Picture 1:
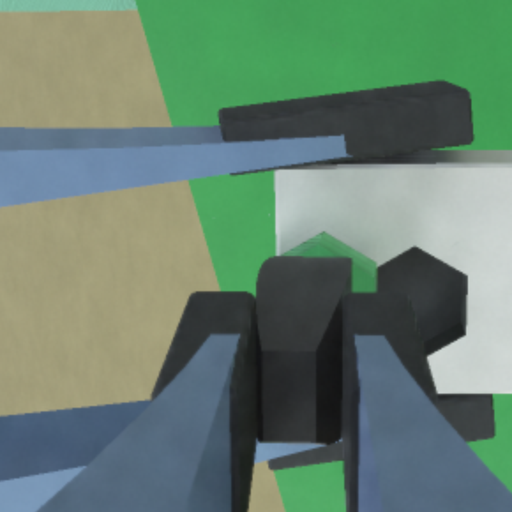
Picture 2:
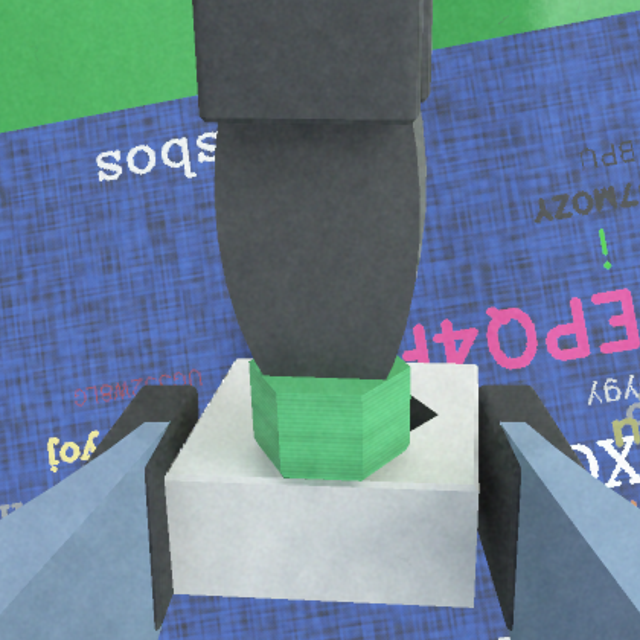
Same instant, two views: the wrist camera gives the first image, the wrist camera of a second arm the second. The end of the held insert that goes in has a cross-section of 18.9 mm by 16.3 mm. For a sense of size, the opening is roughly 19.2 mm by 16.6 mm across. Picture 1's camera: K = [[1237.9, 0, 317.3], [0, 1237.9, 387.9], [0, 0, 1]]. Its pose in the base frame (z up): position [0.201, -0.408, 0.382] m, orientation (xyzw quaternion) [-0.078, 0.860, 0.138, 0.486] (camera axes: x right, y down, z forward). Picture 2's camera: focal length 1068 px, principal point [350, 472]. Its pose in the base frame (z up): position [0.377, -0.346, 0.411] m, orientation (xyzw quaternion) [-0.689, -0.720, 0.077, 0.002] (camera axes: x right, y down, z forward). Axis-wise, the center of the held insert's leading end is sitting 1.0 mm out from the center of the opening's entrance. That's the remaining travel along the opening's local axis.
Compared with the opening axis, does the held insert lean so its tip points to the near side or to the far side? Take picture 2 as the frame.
far side
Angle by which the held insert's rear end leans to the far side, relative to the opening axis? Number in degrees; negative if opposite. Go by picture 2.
-4
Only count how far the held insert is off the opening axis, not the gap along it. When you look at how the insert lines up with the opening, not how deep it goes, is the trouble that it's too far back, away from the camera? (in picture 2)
No
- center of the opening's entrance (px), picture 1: [413, 306]
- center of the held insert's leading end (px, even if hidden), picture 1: [324, 290]
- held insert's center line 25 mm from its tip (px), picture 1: [309, 334]
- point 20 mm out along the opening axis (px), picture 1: [423, 341]
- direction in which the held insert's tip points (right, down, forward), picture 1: [0.08, -0.32, 0.94]
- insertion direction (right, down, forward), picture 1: [0.01, -0.31, 0.95]
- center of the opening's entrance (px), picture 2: [366, 412]
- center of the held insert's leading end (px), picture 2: [331, 447]
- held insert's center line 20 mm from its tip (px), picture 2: [326, 288]
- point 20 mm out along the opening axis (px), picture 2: [365, 263]
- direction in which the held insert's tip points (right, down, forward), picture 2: [0.02, 0.87, 0.49]
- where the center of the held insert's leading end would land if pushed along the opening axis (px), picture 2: [331, 455]
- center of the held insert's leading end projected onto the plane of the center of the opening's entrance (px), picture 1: [324, 288]
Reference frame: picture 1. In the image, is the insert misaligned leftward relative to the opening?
Yes
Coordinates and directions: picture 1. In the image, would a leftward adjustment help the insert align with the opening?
No
